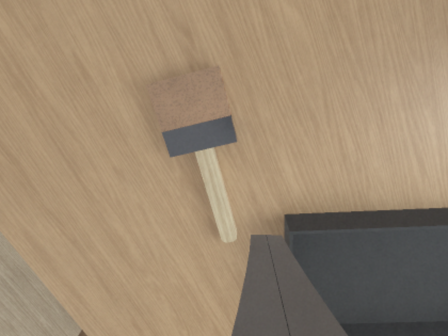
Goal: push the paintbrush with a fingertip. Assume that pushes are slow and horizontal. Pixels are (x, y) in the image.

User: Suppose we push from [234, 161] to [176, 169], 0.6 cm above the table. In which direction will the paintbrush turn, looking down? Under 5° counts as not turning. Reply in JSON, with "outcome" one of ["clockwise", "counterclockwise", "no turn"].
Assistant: {"outcome": "clockwise"}
